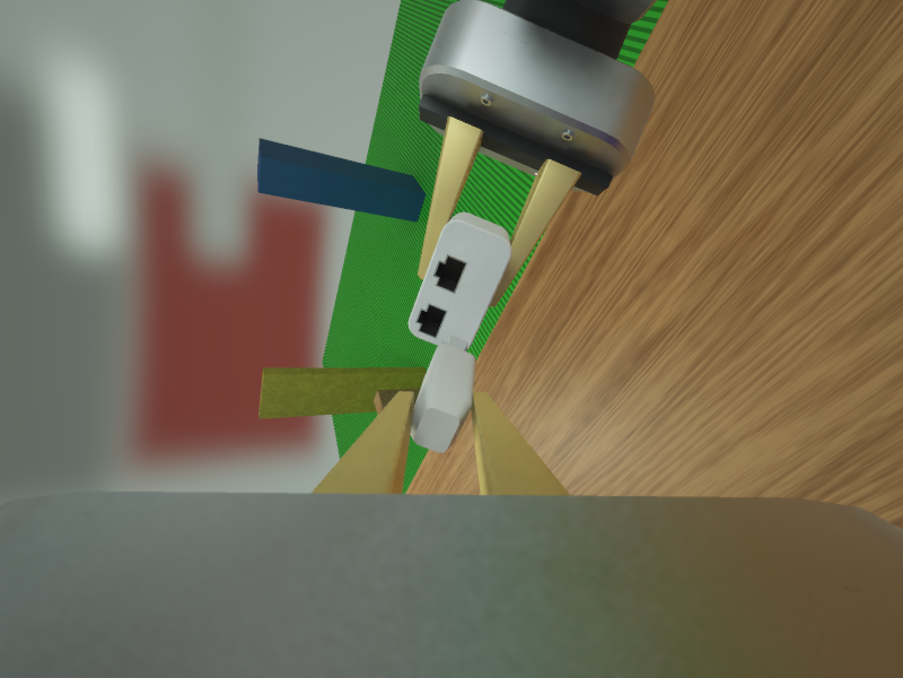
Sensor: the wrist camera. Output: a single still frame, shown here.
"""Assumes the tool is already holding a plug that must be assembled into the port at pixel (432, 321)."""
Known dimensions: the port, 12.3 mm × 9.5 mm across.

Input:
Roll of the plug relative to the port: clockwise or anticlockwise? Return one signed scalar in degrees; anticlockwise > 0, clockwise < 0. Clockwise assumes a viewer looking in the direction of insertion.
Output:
0
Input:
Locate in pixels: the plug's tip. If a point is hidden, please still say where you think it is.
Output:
(453, 351)
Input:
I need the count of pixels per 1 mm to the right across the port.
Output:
2.4
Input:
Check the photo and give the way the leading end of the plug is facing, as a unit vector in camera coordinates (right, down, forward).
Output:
[0.11, -0.38, 0.92]
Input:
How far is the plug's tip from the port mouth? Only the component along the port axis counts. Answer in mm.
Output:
24 mm
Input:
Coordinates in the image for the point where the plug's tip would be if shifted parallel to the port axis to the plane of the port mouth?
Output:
(459, 327)
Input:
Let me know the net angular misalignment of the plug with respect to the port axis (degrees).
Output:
0°
